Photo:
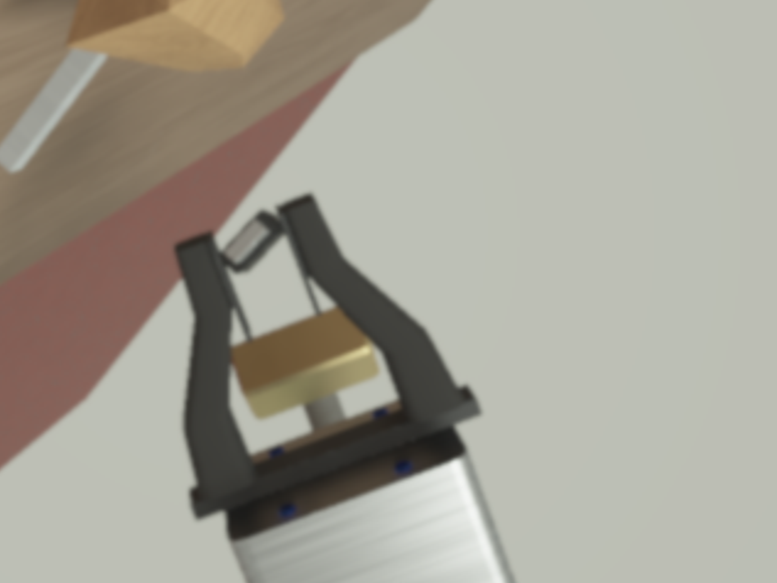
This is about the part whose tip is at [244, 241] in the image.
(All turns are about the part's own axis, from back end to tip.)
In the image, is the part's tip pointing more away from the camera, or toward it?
toward

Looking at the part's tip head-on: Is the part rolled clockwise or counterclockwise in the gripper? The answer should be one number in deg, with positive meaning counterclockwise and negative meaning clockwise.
26
